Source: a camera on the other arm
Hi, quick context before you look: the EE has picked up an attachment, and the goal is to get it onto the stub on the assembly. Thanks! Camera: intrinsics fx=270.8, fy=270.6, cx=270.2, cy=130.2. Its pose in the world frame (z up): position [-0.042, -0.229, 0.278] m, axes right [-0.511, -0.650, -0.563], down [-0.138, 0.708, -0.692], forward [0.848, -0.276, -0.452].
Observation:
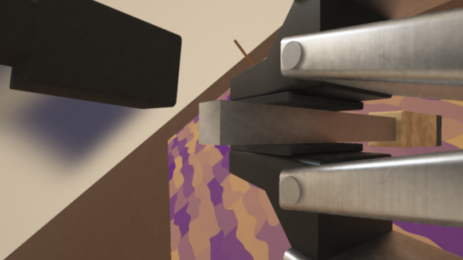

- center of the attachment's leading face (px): [161, 74]
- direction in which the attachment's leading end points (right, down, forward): [0.62, 0.09, 0.78]
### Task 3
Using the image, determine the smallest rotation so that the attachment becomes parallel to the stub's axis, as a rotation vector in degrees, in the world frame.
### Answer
[-6, 6, -7]
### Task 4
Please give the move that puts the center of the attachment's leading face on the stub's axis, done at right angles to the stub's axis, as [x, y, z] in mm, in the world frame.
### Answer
[-5.7, 5.1, -5.9]
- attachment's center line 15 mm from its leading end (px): [57, 47]
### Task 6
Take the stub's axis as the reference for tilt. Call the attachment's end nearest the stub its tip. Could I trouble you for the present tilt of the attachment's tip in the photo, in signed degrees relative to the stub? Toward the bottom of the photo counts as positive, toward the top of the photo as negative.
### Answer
+5.6°
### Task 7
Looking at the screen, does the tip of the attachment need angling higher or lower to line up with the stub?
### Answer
Higher
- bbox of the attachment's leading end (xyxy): [141, 34, 183, 109]
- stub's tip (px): [208, 122]
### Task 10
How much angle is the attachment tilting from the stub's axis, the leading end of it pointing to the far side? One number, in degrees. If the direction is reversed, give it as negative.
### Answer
9.3
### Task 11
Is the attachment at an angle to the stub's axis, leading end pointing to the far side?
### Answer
yes
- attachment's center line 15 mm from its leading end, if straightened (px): [53, 59]
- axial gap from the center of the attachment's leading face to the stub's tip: 7.1 mm
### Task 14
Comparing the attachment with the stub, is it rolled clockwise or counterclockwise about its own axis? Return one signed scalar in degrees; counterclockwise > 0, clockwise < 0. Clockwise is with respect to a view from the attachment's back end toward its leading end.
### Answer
-0.4
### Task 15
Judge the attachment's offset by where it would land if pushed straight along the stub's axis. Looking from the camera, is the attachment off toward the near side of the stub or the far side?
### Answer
Far side
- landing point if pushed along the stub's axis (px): [198, 80]
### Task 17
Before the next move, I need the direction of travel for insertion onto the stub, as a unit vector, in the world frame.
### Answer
[0.17, -0.66, -0.73]
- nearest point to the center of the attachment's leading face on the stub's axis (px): [170, 121]
